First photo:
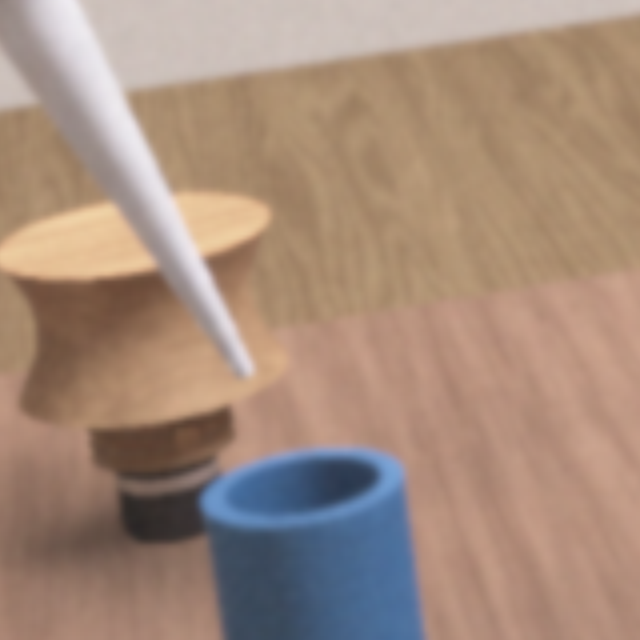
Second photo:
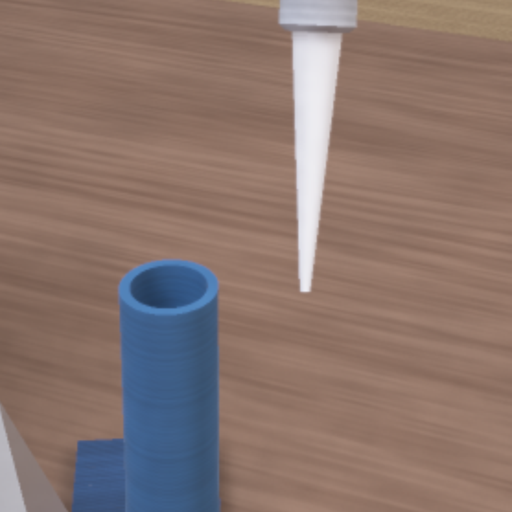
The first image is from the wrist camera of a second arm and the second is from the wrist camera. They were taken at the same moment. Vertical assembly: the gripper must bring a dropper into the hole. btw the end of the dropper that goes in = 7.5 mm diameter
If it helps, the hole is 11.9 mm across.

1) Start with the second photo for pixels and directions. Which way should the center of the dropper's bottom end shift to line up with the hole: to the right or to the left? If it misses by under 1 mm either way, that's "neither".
Left
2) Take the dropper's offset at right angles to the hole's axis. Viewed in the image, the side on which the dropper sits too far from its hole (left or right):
Right
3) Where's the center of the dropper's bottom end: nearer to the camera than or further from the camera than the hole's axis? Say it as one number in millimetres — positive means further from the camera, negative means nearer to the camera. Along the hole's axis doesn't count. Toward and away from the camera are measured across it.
-5.3
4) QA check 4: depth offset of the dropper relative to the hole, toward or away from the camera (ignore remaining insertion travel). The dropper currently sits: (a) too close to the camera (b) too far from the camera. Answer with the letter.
a
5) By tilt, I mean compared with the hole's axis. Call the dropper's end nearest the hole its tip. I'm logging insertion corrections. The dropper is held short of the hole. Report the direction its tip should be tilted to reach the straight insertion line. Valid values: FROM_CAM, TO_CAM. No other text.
FROM_CAM
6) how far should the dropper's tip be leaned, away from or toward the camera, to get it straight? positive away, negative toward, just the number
+21°
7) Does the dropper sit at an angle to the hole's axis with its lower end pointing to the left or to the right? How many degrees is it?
Left, 2°
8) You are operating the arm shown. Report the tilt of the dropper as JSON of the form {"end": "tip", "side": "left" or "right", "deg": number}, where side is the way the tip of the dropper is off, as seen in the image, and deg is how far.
{"end": "tip", "side": "left", "deg": 2}
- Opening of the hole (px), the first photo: (303, 485)
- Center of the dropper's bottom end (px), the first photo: (245, 373)
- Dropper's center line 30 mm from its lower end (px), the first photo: (64, 69)
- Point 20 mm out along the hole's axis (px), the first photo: (268, 229)
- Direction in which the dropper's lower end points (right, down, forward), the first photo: [0.43, 0.85, 0.32]
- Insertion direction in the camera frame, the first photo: [0.11, 0.98, 0.18]
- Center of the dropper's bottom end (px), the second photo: (305, 291)
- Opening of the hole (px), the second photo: (168, 286)
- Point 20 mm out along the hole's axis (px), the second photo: (166, 170)
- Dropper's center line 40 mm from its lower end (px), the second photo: (317, 23)
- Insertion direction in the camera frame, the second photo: [-0.02, 0.94, 0.35]
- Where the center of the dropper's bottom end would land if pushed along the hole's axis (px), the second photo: (304, 305)
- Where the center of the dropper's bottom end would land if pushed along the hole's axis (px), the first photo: (249, 401)
